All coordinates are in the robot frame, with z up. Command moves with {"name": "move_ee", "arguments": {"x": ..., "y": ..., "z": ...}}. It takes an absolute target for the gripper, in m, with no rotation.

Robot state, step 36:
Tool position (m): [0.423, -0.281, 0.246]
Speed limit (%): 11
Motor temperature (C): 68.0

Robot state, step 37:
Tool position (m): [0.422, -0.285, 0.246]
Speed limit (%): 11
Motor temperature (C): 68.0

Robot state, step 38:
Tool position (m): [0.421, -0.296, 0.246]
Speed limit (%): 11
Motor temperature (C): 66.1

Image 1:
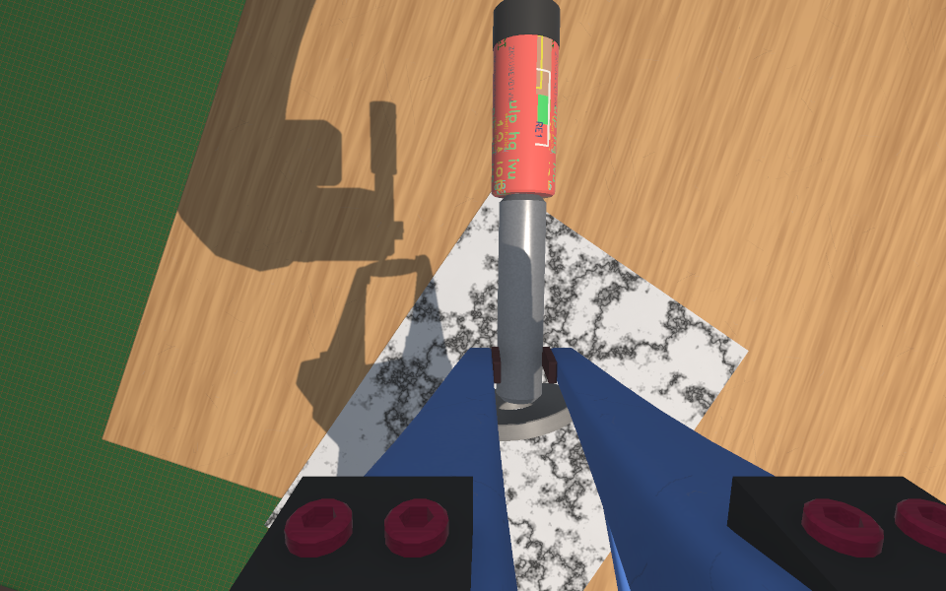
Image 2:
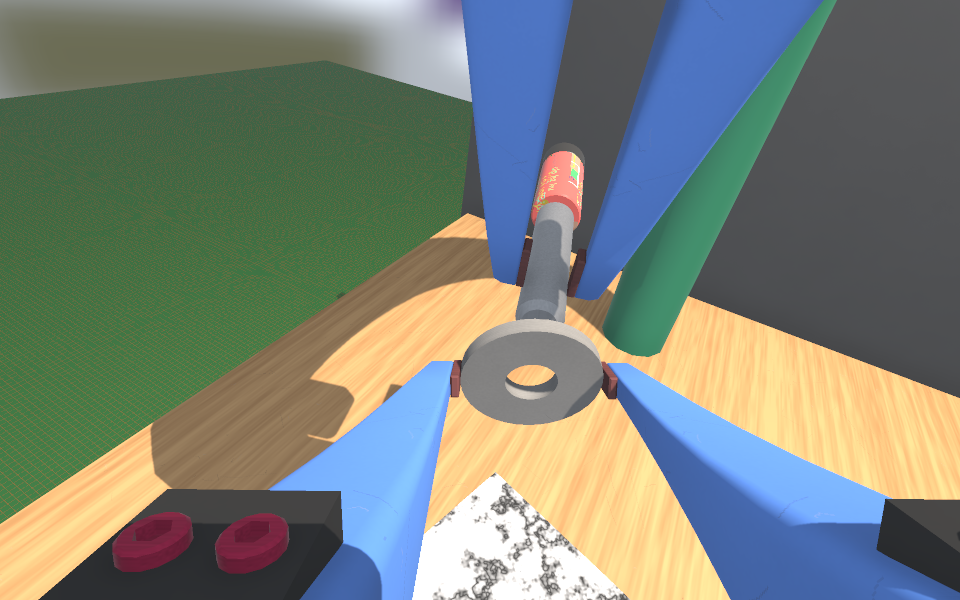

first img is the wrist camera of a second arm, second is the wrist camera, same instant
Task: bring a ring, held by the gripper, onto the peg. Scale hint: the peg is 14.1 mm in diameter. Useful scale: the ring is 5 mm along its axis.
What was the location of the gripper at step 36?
[0.423, -0.281, 0.246]

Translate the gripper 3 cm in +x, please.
{"name": "move_ee", "arguments": {"x": 0.451, "y": -0.296, "z": 0.246}}

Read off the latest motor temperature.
66.1 C
